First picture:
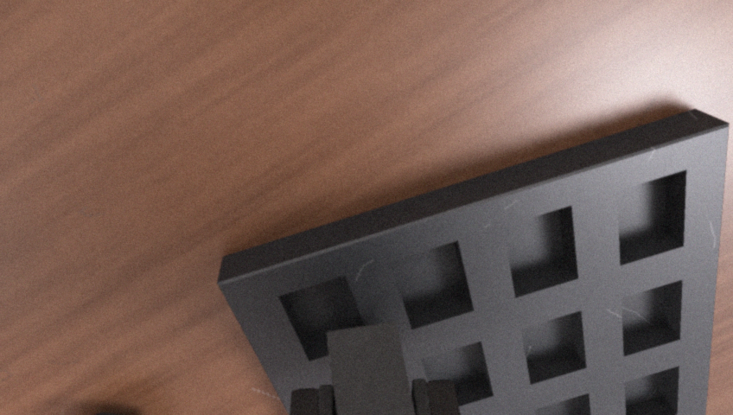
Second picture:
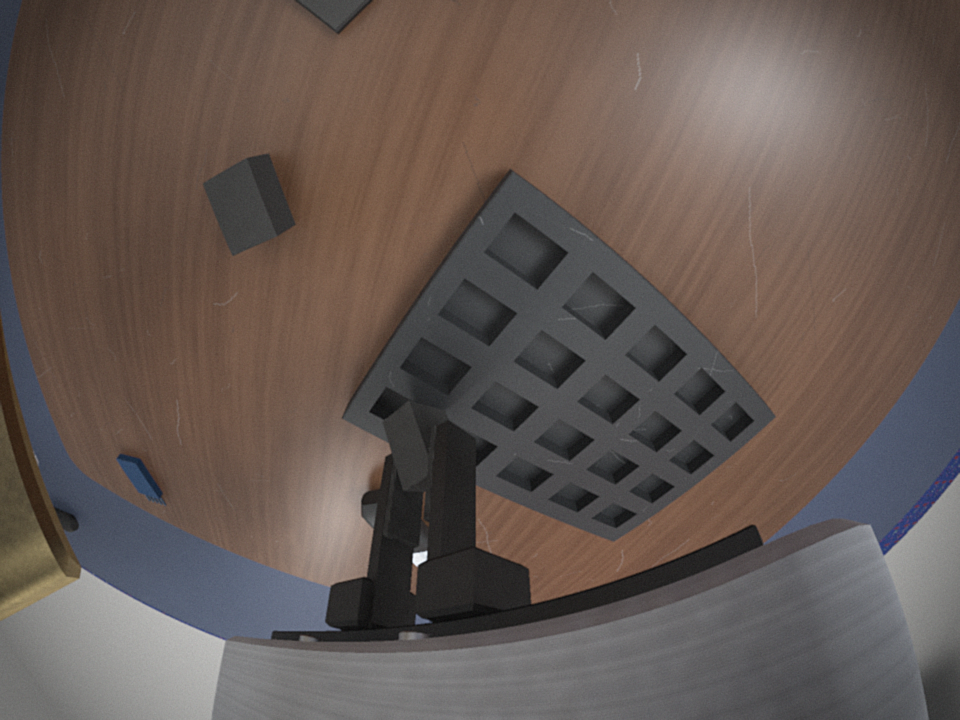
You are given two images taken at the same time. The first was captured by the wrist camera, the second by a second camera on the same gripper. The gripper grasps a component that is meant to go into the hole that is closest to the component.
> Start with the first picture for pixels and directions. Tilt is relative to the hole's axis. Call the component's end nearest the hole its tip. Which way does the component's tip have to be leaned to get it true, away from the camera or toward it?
Away
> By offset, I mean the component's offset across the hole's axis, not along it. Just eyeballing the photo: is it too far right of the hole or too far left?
It's too far right.
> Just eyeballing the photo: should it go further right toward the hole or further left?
It should go further left.
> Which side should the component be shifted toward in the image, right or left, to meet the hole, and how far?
Left, 5 mm
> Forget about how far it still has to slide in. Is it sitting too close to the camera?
No
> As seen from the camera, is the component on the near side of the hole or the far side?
far
